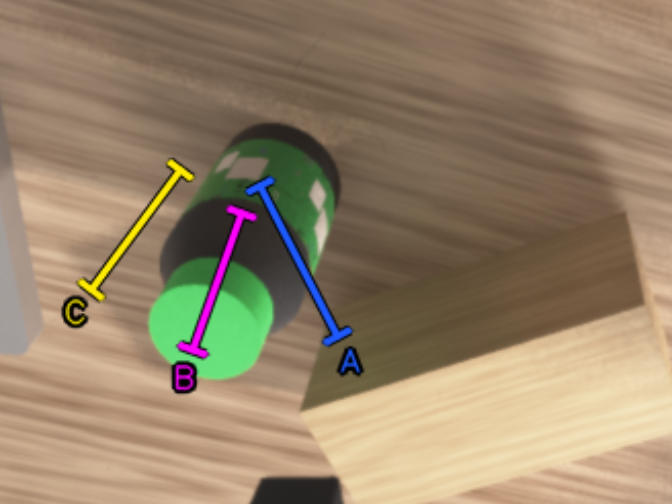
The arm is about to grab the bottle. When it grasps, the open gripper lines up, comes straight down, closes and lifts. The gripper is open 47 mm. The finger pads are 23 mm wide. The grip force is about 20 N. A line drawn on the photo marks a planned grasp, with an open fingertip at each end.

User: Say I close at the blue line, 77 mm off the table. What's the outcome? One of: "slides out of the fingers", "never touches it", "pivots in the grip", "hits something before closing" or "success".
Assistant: slides out of the fingers
